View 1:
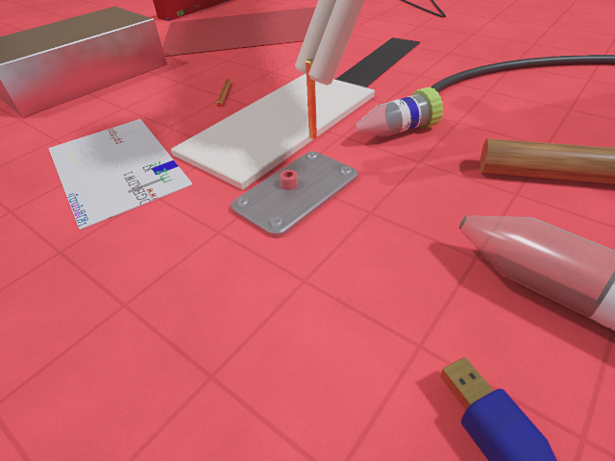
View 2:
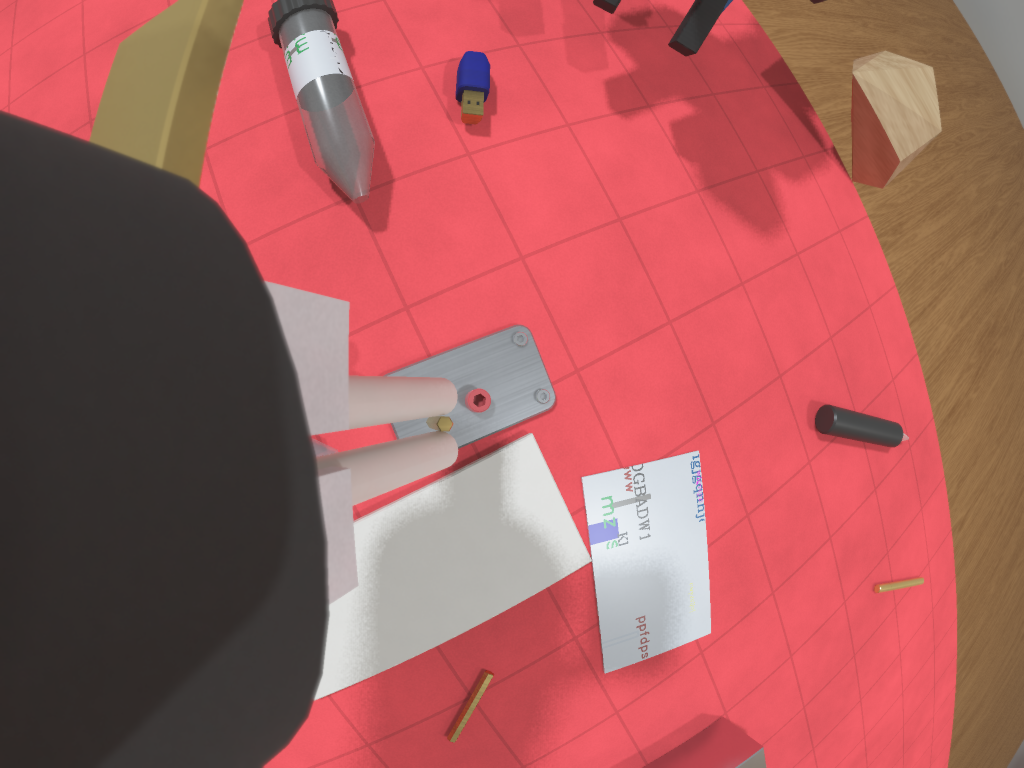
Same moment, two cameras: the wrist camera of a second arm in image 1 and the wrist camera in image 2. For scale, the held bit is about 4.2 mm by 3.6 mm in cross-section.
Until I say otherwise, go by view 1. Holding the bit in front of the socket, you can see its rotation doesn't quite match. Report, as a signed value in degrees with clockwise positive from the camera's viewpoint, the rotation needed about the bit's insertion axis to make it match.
-21 degrees
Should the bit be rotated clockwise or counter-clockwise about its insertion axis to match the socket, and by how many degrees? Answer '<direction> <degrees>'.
counter-clockwise 21
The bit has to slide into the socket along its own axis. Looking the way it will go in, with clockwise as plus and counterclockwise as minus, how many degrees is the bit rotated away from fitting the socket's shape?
+21°
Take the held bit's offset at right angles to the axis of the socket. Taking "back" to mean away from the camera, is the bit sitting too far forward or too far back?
too far back
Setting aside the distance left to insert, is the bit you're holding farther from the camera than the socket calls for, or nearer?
Farther
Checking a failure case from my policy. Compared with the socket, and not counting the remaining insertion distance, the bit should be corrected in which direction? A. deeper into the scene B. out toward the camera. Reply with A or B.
B
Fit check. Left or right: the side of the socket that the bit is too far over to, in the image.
Right
